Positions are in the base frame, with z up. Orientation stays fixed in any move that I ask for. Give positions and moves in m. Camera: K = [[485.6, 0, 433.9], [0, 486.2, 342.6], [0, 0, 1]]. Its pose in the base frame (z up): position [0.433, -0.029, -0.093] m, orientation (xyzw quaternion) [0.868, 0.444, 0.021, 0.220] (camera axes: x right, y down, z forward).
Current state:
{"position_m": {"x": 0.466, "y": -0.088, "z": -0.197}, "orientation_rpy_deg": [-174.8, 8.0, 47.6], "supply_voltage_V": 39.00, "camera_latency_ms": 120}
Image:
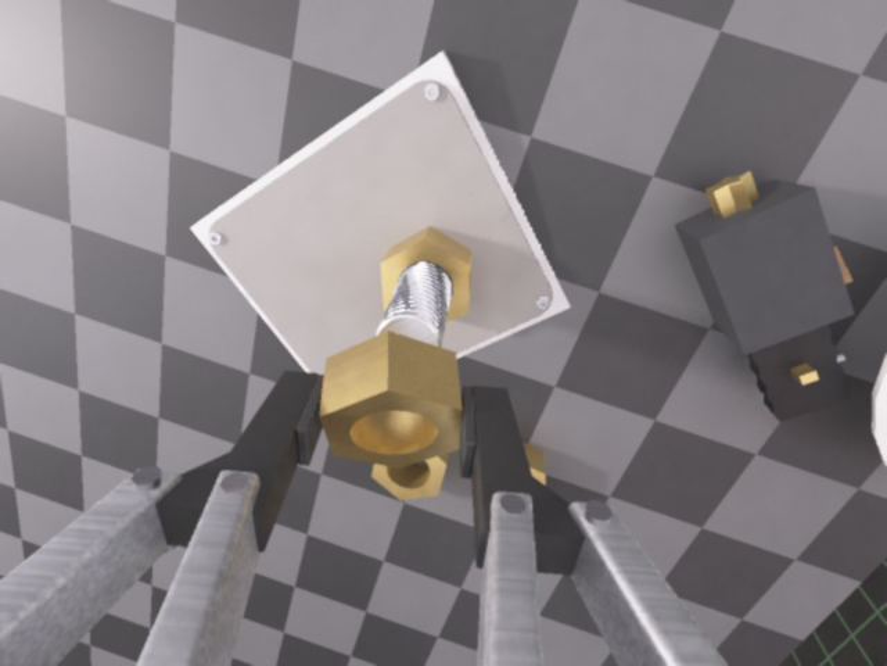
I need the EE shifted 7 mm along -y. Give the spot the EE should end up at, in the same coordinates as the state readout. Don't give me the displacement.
{"x": 0.466, "y": -0.095, "z": -0.197}
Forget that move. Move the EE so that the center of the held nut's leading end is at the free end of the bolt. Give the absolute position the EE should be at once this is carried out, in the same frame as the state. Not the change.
{"x": 0.465, "y": -0.087, "z": -0.213}
